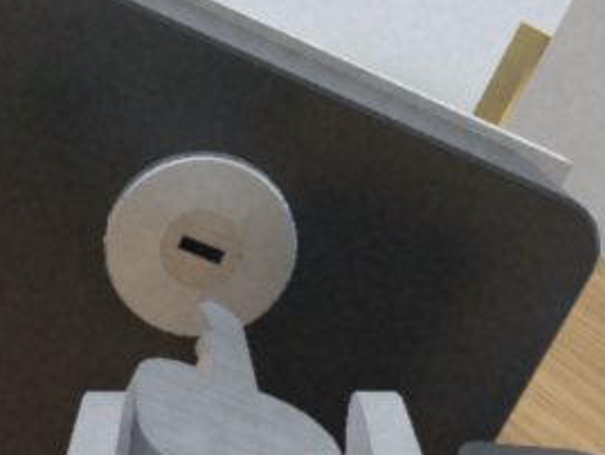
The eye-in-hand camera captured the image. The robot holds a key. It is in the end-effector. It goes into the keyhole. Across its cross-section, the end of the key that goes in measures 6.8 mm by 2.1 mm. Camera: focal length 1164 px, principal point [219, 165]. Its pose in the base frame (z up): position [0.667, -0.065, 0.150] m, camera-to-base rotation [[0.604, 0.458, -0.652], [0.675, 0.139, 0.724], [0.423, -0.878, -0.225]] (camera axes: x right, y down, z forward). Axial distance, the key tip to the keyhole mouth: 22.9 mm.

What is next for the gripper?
It's lined up and straight, so push it straight in.
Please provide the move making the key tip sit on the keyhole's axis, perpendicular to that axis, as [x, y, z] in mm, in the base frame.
[0.0, 0.0, -0.1]
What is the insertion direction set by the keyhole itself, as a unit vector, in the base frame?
[-0.80, 0.60, 0.00]
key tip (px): [212, 310]
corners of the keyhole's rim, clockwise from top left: [183, 233], [226, 251], [219, 265], [176, 247]
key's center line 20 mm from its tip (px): [225, 378]
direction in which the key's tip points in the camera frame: [-0.08, -0.28, 0.96]
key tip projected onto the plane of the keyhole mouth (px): [201, 249]
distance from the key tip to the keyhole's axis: 0.1 mm
